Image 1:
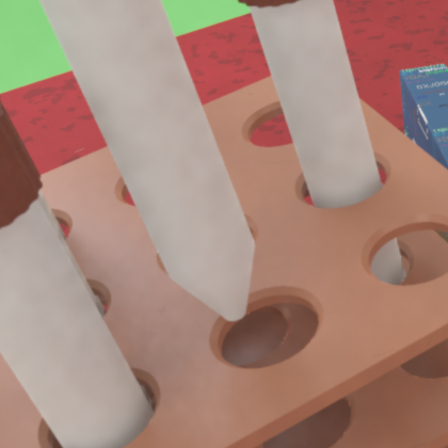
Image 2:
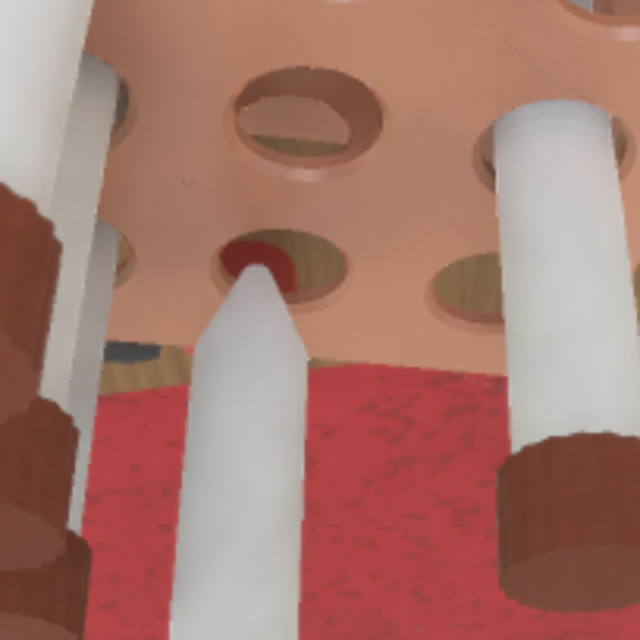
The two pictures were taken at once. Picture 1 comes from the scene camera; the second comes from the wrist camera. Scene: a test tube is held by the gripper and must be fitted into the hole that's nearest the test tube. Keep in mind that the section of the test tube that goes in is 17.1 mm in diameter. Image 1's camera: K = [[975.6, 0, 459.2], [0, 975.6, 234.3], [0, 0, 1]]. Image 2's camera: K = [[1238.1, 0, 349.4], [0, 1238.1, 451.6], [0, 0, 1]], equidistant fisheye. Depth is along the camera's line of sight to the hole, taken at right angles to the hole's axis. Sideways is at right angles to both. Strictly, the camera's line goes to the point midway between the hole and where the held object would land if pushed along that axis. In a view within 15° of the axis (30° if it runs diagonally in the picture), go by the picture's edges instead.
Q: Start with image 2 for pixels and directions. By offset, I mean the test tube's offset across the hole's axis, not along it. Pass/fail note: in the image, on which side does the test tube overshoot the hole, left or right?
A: Left
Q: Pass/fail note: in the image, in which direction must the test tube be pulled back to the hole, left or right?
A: Right
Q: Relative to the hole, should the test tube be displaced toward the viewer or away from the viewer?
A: Away from the viewer
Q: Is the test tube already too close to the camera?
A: Yes
